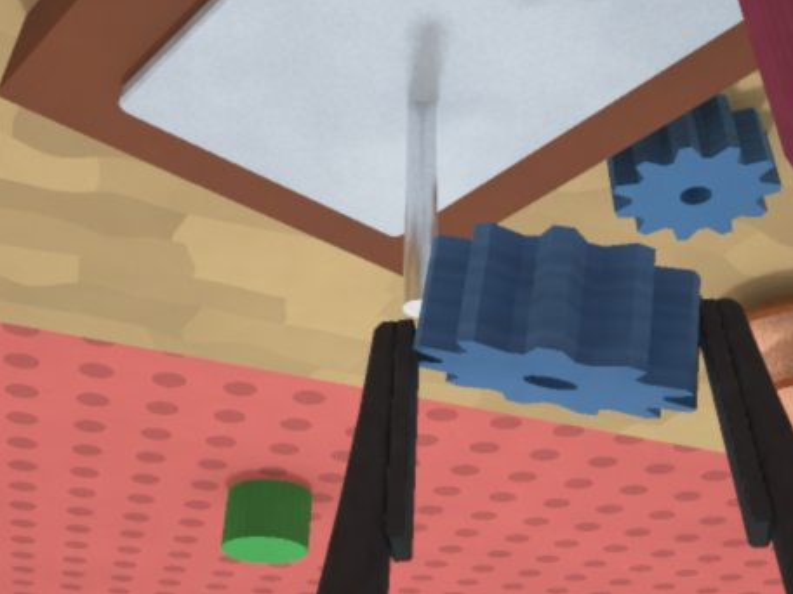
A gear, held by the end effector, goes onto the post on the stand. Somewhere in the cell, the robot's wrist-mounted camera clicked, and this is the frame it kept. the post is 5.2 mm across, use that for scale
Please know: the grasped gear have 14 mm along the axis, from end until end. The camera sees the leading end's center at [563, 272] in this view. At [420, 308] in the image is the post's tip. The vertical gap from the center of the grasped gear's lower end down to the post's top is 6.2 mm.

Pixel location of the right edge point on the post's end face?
[438, 308]

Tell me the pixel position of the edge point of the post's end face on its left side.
[403, 309]

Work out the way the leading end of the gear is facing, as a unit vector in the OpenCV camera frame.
[0.19, -0.86, 0.48]

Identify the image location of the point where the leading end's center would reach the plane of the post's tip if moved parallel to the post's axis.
[558, 229]

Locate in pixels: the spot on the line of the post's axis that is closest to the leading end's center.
[420, 348]

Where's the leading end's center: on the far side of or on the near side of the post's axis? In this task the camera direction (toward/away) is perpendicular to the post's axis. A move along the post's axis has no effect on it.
near side

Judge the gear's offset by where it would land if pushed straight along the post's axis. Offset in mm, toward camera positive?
20.0 mm

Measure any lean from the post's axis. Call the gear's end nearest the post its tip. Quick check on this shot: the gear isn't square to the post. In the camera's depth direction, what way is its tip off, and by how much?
Toward the camera, 13°

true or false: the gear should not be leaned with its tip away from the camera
false

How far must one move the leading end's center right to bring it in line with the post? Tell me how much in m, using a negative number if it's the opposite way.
-0.0194

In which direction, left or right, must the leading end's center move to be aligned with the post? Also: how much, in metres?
0.0194 m left

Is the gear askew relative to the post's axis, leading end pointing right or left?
right
